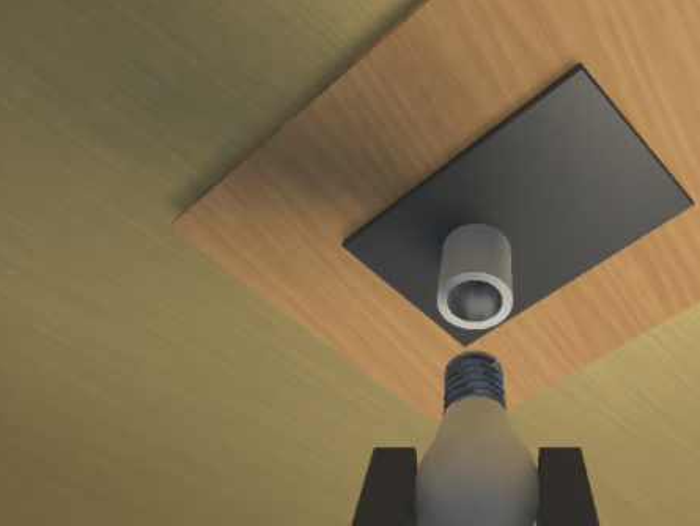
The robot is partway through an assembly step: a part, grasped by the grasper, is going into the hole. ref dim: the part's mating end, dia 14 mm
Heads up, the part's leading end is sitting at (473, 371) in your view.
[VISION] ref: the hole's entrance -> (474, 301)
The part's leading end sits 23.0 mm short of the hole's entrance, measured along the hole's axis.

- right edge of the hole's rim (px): (502, 302)
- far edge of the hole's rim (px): (474, 322)
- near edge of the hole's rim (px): (475, 279)
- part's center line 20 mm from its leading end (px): (476, 446)
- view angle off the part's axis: 45 degrees
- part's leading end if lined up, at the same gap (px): (472, 371)
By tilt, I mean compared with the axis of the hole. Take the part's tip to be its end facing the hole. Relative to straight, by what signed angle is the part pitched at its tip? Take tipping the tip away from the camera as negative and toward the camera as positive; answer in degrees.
-5°
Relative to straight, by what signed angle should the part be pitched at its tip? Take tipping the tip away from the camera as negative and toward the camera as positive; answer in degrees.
+5°
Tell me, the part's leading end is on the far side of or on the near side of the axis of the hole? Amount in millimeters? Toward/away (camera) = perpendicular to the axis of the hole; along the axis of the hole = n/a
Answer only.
0.1 mm to the near side
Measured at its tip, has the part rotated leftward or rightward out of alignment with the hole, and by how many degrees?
Leftward, 3°
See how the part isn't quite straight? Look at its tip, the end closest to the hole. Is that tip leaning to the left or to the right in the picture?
Left
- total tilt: 6 degrees
